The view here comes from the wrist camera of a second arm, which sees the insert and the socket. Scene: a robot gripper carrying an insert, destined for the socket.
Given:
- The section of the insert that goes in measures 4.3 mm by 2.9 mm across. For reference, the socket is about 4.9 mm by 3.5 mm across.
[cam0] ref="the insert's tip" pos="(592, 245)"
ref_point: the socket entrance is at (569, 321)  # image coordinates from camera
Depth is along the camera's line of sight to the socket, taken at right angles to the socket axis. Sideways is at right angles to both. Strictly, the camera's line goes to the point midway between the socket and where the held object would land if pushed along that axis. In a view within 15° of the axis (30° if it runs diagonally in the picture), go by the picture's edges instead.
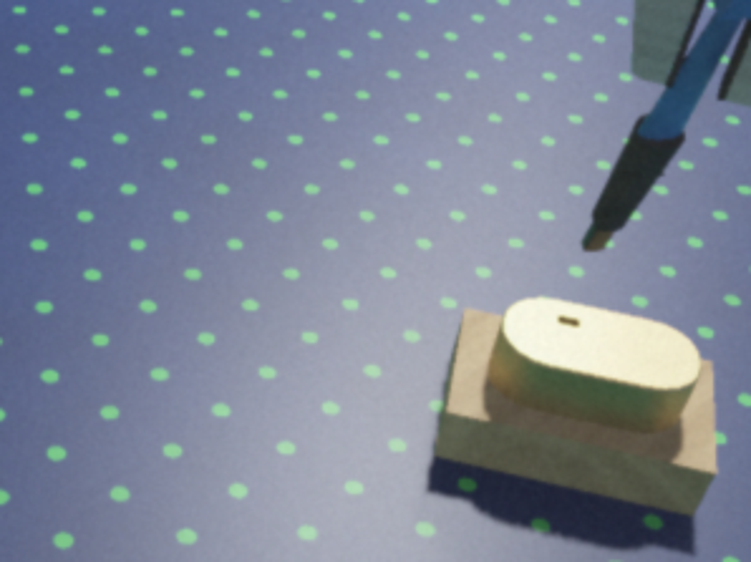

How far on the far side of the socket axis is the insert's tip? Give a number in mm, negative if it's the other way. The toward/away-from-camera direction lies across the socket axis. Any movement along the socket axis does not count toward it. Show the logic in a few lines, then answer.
Bottom at (592, 245), socket at (569, 321)
Gap along the axis ≈ 24.3 mm
Pushed straight in, it lands at (555, 344)
Its miss has a component of 25.6 px toward the camera
Scale that way ≈ 2.87 px/mm
Offset = 25.6 / 2.87 = 8.9 mm
Final answer: -8.9
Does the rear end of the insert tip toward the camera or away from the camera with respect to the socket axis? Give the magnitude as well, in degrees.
toward, 19 degrees
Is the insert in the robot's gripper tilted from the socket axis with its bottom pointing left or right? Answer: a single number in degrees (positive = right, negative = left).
-7
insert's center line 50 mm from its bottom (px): (701, 62)
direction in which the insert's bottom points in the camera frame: [-0.04, 0.41, 0.91]
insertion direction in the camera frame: [-0.07, 0.69, 0.72]
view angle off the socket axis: 55 degrees
